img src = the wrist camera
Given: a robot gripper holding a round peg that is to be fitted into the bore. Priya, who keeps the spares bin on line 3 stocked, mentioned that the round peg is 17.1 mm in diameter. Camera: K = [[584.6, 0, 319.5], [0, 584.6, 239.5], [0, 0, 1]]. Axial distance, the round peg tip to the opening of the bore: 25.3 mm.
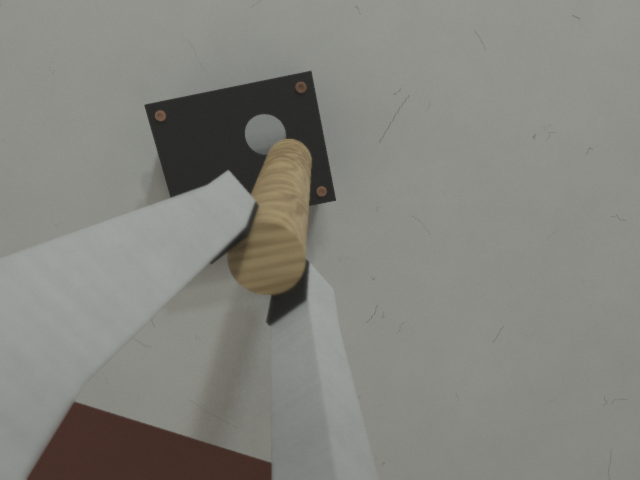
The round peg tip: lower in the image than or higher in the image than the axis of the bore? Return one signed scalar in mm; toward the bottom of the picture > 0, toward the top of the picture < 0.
+6.2

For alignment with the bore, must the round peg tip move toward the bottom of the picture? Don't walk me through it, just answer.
No

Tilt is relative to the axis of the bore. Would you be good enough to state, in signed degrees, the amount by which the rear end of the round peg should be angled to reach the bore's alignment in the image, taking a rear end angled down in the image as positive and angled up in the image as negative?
-2°

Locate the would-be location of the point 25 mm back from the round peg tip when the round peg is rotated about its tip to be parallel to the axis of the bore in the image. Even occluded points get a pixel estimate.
[288, 175]

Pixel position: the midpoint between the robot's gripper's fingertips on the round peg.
[266, 245]

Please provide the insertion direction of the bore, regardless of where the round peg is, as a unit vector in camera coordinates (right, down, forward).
[-0.04, -0.31, 0.95]

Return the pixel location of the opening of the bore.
[265, 135]

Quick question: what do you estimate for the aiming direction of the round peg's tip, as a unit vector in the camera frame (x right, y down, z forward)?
[0.00, -0.34, 0.94]

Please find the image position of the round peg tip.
[289, 161]

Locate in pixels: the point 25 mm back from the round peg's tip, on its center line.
[285, 177]

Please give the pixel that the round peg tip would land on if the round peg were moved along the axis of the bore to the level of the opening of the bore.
[289, 150]

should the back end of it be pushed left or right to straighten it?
right
